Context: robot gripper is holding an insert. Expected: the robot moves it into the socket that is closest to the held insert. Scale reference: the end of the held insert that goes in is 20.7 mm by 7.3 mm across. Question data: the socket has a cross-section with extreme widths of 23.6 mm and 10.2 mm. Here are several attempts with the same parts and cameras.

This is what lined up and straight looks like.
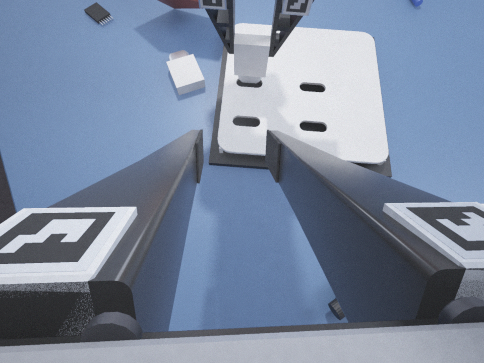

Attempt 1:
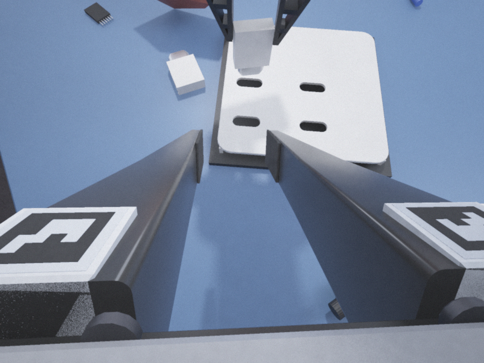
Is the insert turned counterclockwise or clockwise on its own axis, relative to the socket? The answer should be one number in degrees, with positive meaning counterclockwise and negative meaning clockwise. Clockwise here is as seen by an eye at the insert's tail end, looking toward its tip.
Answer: 13

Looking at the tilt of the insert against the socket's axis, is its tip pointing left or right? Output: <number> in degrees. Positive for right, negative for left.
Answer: -1

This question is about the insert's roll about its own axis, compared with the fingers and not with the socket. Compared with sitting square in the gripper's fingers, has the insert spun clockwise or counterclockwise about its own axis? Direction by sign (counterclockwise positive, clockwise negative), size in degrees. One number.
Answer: 13

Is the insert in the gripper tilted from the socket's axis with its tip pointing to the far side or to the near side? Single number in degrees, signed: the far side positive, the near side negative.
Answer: 0

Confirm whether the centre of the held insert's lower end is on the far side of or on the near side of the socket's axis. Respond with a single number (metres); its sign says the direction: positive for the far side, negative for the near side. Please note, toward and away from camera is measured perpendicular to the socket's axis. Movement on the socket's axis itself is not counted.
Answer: -0.0091

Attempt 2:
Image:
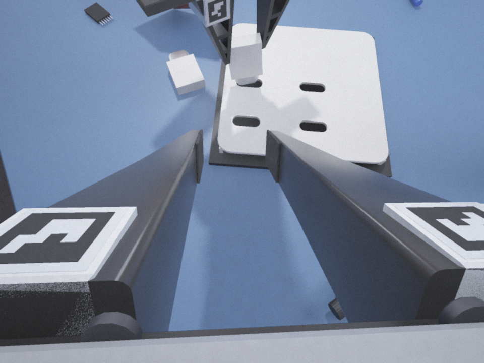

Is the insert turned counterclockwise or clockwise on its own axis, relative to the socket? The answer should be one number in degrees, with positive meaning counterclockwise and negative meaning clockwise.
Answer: 12

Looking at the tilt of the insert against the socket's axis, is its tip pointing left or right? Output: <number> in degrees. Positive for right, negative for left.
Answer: 6

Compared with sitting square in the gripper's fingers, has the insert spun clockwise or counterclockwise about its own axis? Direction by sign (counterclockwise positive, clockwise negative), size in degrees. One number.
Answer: -24

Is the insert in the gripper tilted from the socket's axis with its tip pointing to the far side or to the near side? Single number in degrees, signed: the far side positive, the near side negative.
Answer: 0

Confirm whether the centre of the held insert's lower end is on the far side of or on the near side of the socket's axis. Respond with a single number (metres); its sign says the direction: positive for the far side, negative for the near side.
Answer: -0.0008

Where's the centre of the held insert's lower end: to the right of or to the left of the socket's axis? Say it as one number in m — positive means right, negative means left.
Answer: -0.0021

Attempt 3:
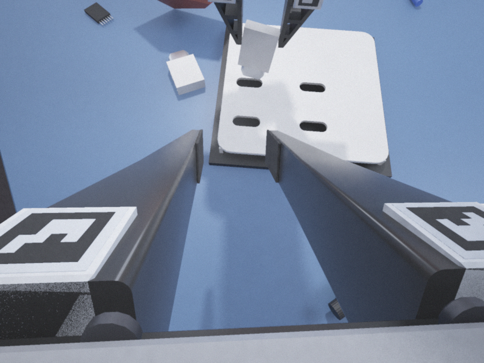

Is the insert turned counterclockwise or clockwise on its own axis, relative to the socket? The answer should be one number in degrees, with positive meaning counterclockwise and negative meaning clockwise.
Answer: -8

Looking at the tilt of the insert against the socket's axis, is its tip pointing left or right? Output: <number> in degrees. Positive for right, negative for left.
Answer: -8

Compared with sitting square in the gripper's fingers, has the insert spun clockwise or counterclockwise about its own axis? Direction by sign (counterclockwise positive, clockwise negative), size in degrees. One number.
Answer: -8

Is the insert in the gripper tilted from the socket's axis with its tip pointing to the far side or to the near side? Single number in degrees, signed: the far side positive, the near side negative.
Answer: -9

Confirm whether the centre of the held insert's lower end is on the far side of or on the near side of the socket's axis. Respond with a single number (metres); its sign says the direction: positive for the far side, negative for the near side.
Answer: 0.0019

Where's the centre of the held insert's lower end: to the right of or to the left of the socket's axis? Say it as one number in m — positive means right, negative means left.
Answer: 0.0015
